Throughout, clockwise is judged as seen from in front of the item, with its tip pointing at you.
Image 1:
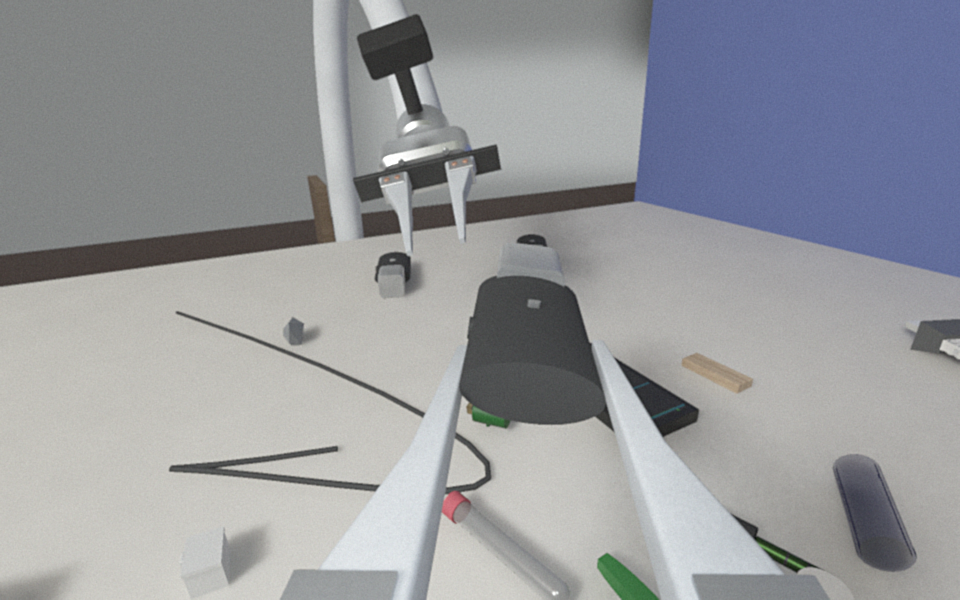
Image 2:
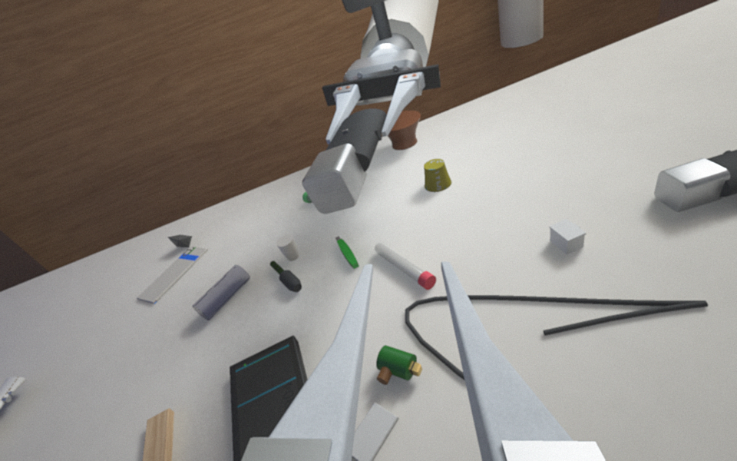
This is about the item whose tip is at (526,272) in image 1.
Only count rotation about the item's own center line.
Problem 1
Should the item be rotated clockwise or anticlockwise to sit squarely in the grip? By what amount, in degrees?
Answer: clockwise, 11°
